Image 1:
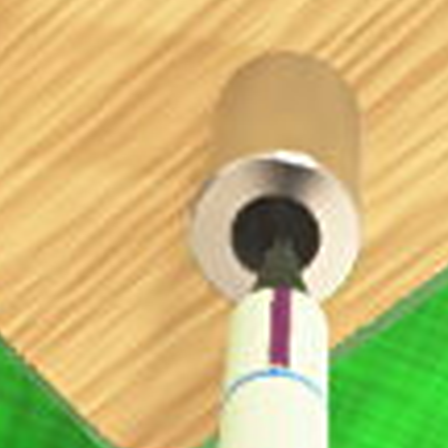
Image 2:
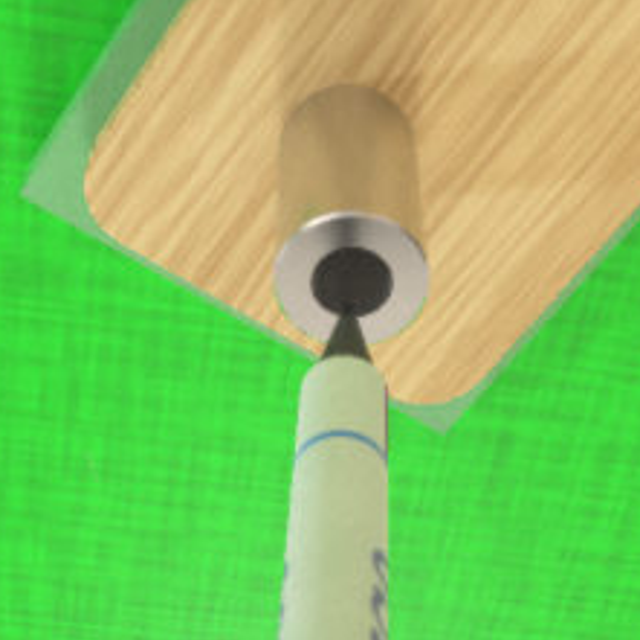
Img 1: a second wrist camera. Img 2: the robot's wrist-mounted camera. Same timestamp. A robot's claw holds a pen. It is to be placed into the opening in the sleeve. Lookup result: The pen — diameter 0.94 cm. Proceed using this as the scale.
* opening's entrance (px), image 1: (275, 237)
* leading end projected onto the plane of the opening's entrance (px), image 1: (283, 225)
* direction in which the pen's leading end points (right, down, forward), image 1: [-0.01, -0.54, 0.84]
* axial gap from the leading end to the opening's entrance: 2.4 mm
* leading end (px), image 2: (348, 305)
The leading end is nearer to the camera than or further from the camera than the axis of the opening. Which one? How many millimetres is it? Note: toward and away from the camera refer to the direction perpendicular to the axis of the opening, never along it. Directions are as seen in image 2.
further, 1.6 mm
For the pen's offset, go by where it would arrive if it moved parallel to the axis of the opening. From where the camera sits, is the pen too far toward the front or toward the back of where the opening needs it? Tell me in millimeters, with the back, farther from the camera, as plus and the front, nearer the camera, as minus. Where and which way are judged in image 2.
+1.6 mm
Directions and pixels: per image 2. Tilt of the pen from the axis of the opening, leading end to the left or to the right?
right
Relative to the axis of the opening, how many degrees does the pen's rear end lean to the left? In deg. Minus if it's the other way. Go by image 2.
2
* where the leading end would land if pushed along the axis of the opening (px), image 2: (348, 294)
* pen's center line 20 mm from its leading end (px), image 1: (278, 332)
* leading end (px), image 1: (282, 234)
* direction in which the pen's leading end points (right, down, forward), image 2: [-0.01, -0.54, 0.84]
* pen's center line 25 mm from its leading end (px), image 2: (343, 420)
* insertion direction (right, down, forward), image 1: [0.01, -0.48, 0.88]
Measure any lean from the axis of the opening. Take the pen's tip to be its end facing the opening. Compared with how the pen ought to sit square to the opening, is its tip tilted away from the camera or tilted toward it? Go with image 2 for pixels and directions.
Away from the camera
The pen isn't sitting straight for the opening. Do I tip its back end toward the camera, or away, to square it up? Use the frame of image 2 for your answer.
Away
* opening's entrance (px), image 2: (351, 283)
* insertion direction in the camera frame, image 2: [-0.04, -0.59, 0.81]
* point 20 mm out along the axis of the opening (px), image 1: (266, 321)
